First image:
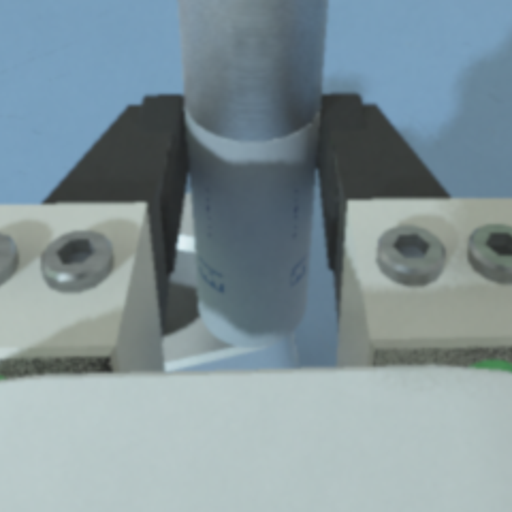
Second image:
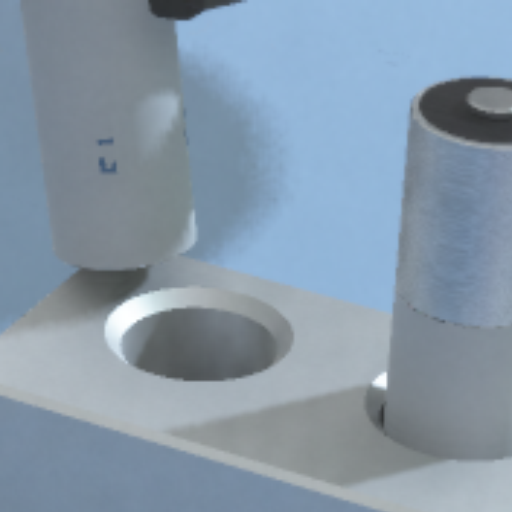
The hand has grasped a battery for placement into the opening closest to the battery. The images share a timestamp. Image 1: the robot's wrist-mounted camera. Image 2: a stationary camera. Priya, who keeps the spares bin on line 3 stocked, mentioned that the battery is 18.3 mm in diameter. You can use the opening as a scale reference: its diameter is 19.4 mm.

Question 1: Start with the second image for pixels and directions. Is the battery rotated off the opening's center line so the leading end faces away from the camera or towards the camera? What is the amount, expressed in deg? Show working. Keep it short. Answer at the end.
If it were straight, the battery would be seen about 62° from end-on
It's seen about 70° from end-on
Its top leans 70 - 62 = 8° away from the camera, so its leading end points towards the camera
Final answer: 8° towards

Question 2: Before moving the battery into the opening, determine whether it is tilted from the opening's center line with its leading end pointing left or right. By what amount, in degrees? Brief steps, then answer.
Leading end at x=125, y=245
30 mm back along its center line: x=97, y=8
If it were straight, that would be at x=125, y=17
The difference has a component of 28.6 px left
At about 8.4 px/mm, that's 28.6 / 8.4 = 3.4 mm
Its top leans asin(3.4 / 30) = 7° that way, so its leading end points right
Final answer: 7° right

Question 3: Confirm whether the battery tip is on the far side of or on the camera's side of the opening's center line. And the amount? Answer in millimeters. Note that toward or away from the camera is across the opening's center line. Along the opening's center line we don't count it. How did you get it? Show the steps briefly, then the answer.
The second image: leading end at x=125, y=245, opening at x=199, y=332
The first image: leading end at x=252, y=300, opening at x=161, y=283
Let g be the gap along the axis, d the offset away from the second image's camera, and s the offset to the right in the second image
s ≈ -9.4 mm
In the second image it looks 10.7 mm out along the axis: 0.87 g + 0.49 d + 0.01 s = 10.7
In the first image it looks -8.4 mm out along the axis: 0.68 g - 0.71 d - 0.17 s = -8.4
Solving: g = 2.9 mm, d = 16.9 mm
Final answer: 16.9 mm to the far side

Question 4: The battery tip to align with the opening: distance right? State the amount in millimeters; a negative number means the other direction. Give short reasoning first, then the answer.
Leading end at x=125, y=245, opening at x=199, y=332
Gap along the axis ≈ 2.8 mm
Pushed straight in, it lands at x=125, y=265
Its miss has a component of 74.9 px left
Scale that way ≈ 8.0 px/mm
Offset = 74.9 / 8.0 = 9.4 mm
Final answer: +9.4
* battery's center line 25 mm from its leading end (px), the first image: x=253, y=195
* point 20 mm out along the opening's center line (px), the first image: x=134, y=205
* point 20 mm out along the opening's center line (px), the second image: x=203, y=182
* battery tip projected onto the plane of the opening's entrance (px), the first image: x=255, y=311

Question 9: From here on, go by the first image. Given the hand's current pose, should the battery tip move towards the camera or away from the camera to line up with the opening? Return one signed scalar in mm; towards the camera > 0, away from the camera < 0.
-13.1

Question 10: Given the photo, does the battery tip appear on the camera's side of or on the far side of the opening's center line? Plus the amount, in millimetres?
13.1 mm to the camera's side
